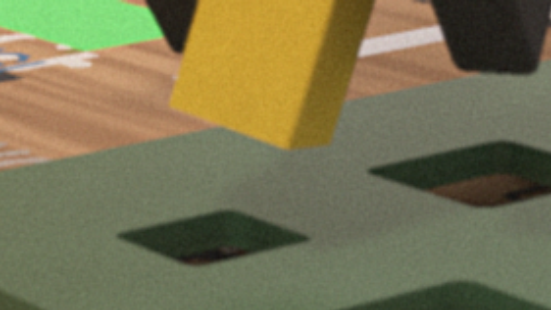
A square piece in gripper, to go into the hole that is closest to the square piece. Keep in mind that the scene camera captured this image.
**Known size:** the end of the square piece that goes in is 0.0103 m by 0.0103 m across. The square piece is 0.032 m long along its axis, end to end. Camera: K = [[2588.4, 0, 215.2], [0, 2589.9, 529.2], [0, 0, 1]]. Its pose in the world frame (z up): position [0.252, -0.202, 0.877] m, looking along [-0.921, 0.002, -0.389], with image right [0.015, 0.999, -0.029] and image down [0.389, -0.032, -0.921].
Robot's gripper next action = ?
Tilt the square piece's rear end 18.6 degrees left and 5.5 degrees towards the camera, pivoting on its bottom. Roll it 32.4 degrees clockwise, as seen from its rear end. Shift the square piece 3.2 mm left and 2.1 mm away from the camera. Then guide it straight in.
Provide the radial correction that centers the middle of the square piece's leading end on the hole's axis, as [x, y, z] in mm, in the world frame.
[-2.1, -3.2, 0.0]
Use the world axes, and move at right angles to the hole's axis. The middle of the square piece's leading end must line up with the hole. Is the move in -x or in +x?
-x
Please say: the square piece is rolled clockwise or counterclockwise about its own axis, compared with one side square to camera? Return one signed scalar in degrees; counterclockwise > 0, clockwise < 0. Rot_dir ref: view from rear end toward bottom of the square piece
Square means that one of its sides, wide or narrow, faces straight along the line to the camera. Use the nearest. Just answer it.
-18.6
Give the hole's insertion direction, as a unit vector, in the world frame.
[0.00, 0.00, -1.00]
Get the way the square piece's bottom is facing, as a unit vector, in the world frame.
[0.09, -0.32, -0.94]
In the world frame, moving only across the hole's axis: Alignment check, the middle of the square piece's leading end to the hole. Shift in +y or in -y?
-y
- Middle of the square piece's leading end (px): (250, 125)
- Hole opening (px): (212, 237)
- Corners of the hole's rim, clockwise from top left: (109, 234), (230, 208), (316, 239), (193, 268)
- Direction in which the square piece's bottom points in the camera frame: [-0.29, 0.91, 0.29]
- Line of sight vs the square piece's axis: 82.1 degrees
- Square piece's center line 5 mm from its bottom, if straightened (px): (249, 61)
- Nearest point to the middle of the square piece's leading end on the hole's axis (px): (209, 120)
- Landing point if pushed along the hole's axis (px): (253, 243)
